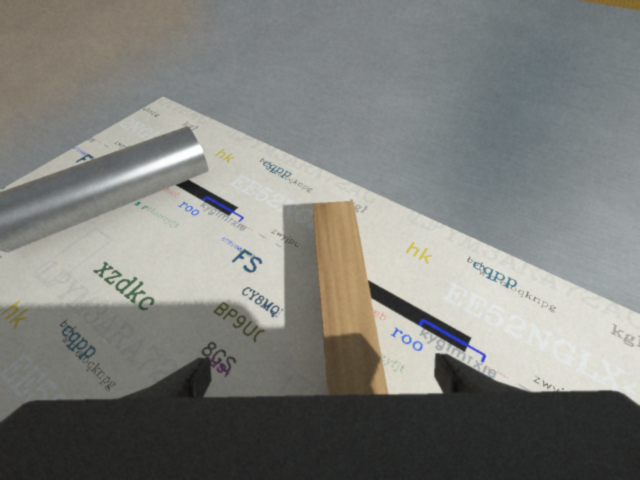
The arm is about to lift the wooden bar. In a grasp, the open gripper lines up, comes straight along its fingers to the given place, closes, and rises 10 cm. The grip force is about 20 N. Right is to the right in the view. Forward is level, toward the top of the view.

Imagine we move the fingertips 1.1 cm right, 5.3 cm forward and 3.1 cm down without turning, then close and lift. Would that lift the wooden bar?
Yes.

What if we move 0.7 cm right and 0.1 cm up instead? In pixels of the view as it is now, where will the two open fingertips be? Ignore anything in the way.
(229, 367) and (453, 363)

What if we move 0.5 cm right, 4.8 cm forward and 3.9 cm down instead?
(253, 305) and (409, 302)
